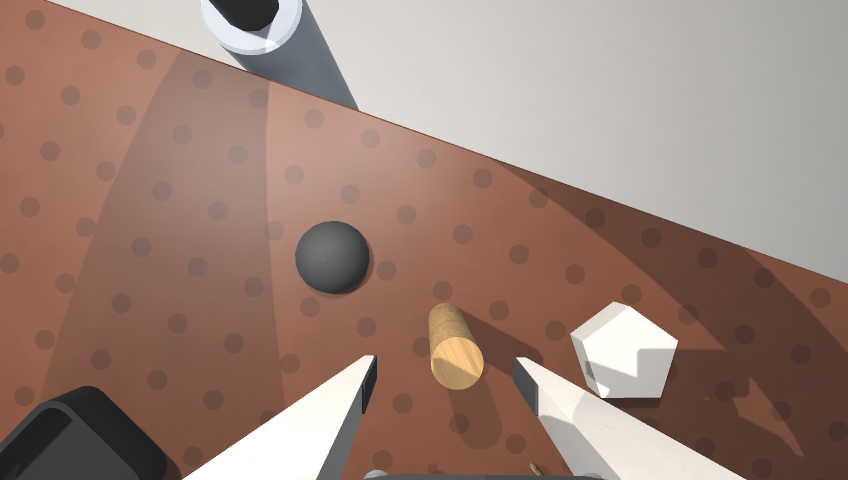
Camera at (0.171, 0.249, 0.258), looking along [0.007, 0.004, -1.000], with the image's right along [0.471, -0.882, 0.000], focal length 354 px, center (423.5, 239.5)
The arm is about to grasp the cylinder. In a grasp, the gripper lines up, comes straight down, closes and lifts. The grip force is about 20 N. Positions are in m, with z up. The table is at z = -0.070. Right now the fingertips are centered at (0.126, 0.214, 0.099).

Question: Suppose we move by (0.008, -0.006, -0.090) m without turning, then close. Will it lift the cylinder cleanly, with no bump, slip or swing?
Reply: No
